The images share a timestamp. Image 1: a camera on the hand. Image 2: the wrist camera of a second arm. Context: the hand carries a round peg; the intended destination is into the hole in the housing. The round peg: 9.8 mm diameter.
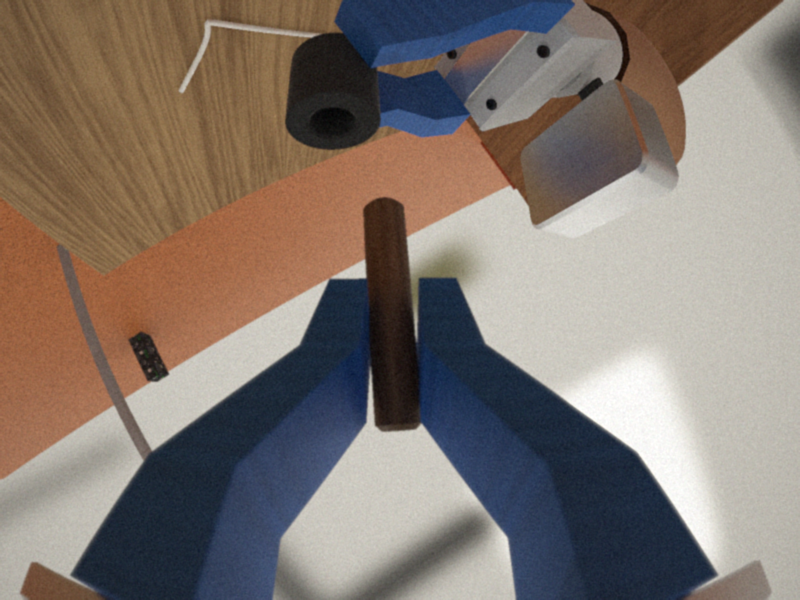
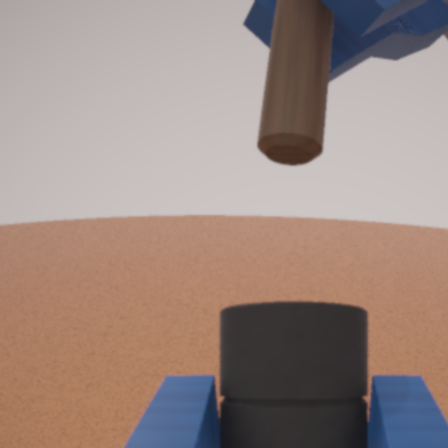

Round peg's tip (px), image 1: (383, 205)
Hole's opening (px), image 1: (332, 124)
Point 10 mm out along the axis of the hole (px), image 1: (332, 156)
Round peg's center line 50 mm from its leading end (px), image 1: (398, 424)
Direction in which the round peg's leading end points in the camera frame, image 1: [-0.07, -0.96, 0.29]
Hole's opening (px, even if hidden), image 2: (293, 310)
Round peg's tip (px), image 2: (289, 155)
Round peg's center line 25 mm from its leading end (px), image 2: (302, 28)
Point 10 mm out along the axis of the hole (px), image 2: (293, 250)
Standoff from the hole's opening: 22 mm
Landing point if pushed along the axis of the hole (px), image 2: (288, 300)
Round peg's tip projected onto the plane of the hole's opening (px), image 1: (378, 132)
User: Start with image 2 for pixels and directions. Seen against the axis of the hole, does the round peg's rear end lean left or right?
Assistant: Right
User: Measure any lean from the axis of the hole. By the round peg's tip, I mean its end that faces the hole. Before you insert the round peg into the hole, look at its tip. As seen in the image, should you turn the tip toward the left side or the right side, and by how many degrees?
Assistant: The right side, 5 degrees
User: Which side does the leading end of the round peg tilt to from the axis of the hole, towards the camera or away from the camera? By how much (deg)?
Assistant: Towards, 2°
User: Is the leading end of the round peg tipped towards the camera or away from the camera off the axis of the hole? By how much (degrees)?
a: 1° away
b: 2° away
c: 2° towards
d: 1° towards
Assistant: c
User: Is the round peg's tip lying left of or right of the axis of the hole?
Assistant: Left
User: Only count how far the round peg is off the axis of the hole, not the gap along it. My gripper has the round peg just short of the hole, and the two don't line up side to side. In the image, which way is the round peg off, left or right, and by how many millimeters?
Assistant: Left, 1 mm
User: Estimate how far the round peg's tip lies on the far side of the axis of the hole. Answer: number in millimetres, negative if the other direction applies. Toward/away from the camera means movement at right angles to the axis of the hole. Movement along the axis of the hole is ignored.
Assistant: -12
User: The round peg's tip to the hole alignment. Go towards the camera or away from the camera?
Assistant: Away
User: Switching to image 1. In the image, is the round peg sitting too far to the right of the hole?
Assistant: Yes
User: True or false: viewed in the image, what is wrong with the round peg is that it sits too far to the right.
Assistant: True
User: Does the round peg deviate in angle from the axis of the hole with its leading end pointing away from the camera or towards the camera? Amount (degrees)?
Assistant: Away, 5°
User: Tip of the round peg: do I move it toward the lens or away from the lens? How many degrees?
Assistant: Toward the lens, 5°
